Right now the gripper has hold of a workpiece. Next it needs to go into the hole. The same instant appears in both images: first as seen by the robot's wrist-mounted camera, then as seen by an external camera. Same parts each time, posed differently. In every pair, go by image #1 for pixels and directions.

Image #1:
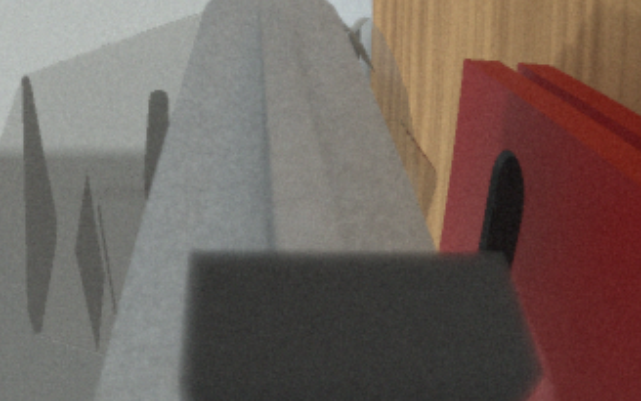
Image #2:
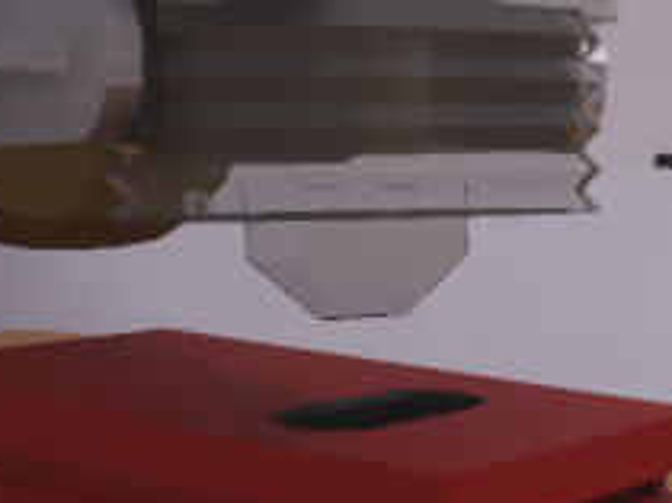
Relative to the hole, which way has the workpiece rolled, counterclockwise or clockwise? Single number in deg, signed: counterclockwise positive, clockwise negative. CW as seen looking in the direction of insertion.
-18

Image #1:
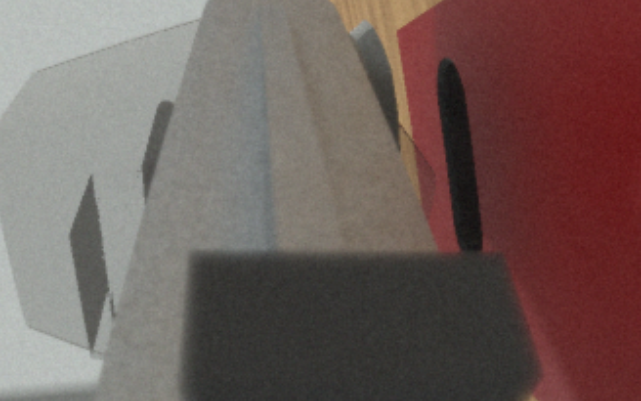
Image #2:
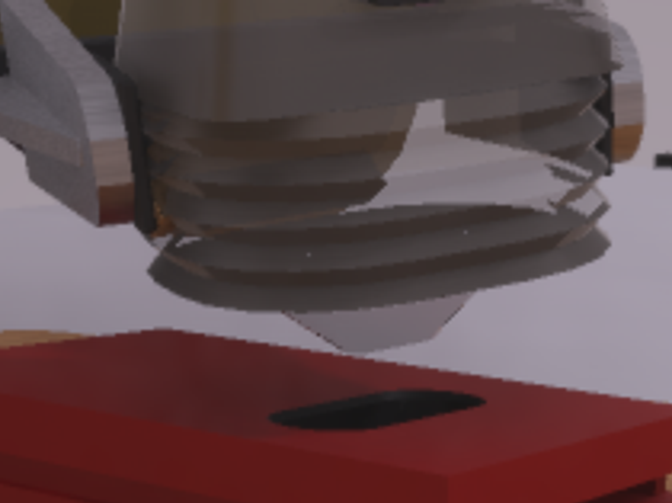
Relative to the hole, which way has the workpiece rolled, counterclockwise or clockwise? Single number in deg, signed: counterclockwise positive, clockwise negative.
-28
